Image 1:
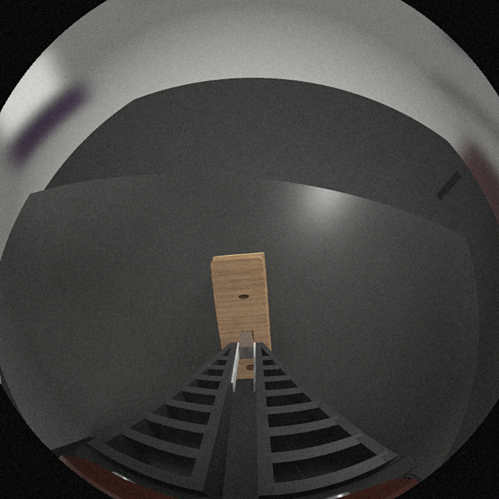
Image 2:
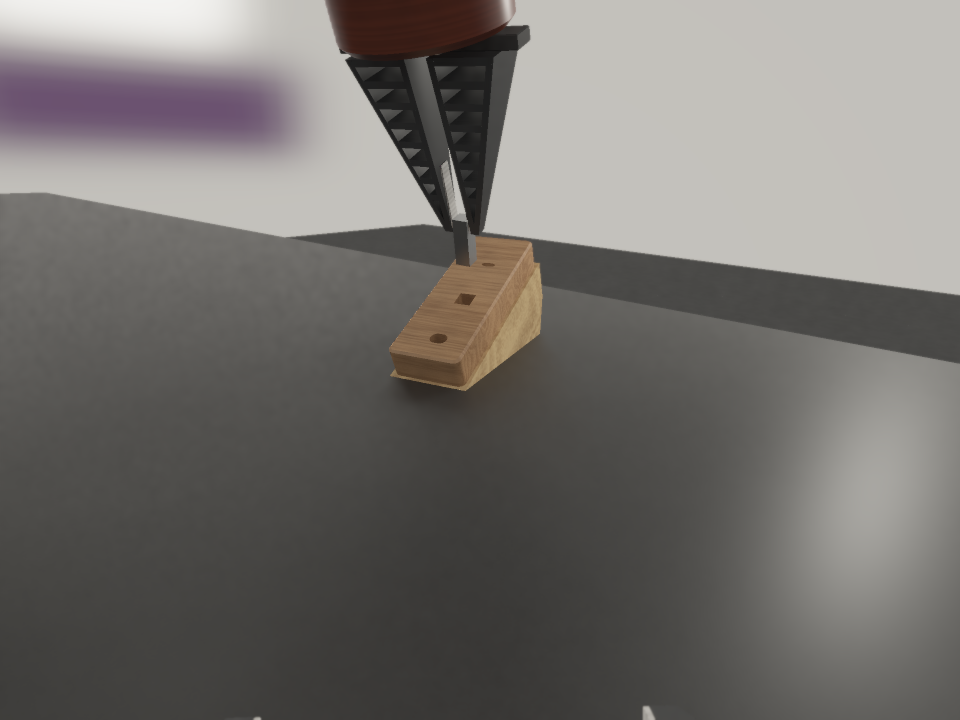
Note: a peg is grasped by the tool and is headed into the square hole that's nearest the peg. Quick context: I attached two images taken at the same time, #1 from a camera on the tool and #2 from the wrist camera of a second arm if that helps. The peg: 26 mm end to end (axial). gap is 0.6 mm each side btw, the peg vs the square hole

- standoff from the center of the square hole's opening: 18.8 mm
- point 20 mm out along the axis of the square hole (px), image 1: (246, 347)
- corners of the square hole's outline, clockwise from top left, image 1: (241, 331), (253, 330), (254, 340), (242, 340)
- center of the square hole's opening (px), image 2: (465, 299)
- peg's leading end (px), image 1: (246, 336)
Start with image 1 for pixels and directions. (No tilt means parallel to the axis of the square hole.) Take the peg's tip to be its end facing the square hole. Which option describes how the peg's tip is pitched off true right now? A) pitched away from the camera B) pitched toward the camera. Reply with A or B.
A
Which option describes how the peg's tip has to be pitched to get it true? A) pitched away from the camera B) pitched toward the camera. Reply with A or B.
B
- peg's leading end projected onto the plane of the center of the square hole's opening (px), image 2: (471, 289)
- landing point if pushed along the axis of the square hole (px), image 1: (247, 326)
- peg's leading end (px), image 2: (466, 262)
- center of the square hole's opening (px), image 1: (247, 335)
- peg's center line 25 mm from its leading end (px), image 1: (246, 352)
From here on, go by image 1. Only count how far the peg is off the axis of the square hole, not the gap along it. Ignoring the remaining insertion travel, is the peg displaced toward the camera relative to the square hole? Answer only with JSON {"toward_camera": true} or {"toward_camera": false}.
{"toward_camera": true}
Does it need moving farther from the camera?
Yes.
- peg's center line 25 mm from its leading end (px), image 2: (463, 219)
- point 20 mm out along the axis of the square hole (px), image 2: (458, 269)
